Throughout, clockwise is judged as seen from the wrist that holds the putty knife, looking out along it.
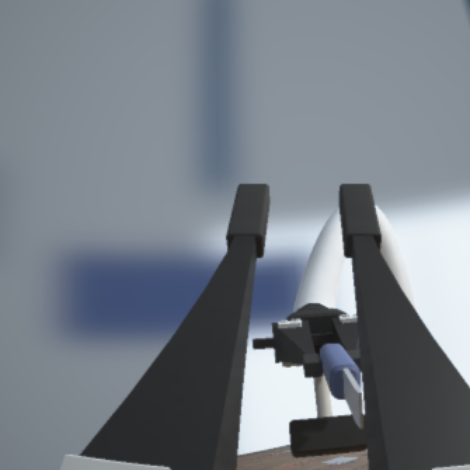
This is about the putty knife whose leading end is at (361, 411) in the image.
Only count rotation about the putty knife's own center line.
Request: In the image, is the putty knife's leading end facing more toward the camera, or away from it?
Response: Toward
